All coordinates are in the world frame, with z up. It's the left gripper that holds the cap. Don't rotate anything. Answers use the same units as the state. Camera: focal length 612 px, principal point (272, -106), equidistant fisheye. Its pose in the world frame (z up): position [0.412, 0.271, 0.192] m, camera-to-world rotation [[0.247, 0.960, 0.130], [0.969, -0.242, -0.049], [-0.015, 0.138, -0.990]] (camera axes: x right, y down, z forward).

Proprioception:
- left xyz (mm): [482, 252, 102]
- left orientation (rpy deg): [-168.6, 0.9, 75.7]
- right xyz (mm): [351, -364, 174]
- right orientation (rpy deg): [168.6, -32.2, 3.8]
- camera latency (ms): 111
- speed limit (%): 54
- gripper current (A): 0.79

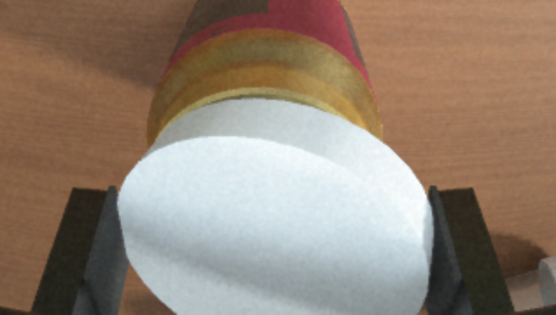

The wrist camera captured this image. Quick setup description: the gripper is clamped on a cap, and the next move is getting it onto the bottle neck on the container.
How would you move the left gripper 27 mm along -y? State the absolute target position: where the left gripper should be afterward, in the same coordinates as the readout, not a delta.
[482, 225, 102]
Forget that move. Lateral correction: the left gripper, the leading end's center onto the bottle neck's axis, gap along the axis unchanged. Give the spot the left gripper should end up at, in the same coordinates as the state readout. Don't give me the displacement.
[486, 246, 102]
